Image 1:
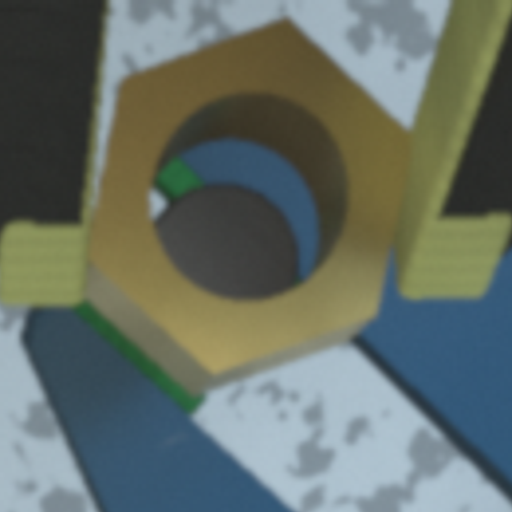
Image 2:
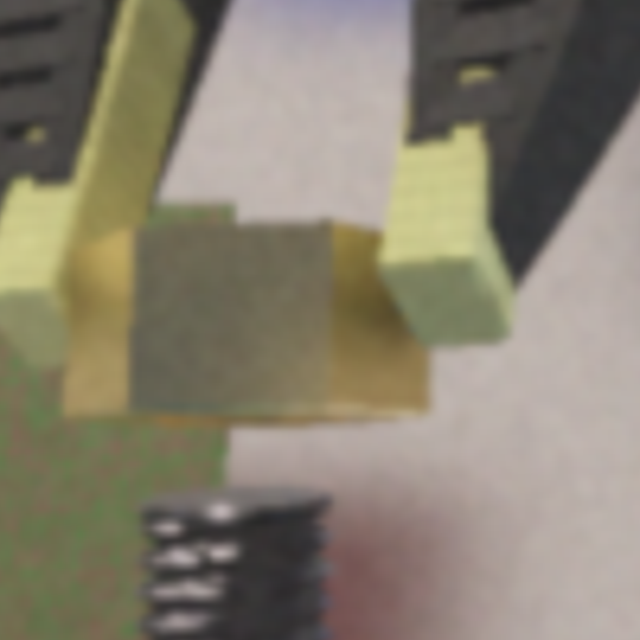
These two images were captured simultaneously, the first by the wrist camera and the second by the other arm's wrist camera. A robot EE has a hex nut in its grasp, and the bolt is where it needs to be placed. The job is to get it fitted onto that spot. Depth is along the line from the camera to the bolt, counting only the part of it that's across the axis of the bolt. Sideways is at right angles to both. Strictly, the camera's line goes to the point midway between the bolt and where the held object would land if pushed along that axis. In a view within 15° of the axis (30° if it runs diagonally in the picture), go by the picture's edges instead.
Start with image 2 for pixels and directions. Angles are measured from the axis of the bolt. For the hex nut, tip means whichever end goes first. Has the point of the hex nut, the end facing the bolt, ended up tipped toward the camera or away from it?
Toward the camera

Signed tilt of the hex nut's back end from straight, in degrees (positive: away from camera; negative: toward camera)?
+7°
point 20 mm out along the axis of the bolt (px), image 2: (227, 152)

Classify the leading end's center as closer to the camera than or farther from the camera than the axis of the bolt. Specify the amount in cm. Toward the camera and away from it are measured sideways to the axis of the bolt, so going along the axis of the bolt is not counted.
farther, 0.16 cm

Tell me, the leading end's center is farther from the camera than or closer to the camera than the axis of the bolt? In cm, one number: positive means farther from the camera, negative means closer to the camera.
0.16
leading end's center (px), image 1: (226, 236)
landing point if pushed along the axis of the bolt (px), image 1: (218, 243)
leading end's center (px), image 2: (244, 421)
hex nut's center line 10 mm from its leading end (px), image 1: (249, 198)
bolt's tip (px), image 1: (220, 267)
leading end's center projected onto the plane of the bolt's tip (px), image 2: (244, 493)
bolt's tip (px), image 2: (236, 497)
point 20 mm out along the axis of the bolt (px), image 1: (265, 236)

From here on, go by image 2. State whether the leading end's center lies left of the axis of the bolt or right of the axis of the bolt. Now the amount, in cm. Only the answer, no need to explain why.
right, 0.05 cm

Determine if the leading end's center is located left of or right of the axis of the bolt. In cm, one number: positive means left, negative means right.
-0.05
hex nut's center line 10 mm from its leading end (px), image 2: (249, 252)

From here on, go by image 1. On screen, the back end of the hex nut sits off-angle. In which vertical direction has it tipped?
Up

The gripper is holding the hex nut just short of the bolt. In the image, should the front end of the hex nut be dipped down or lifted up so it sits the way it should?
up
